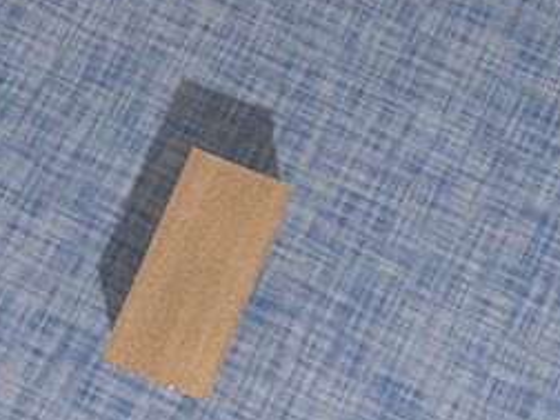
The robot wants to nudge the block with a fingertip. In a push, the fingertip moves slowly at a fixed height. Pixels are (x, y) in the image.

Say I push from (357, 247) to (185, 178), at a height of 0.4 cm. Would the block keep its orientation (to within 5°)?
No
